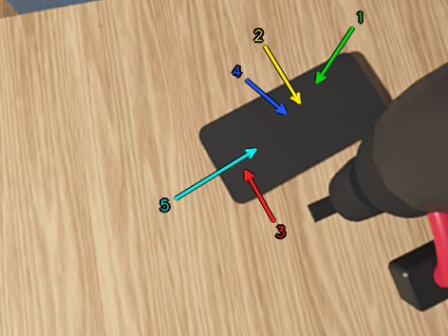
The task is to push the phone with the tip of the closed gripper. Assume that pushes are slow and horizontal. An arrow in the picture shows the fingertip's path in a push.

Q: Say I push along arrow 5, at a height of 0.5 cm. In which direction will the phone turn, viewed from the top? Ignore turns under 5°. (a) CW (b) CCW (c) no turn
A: c
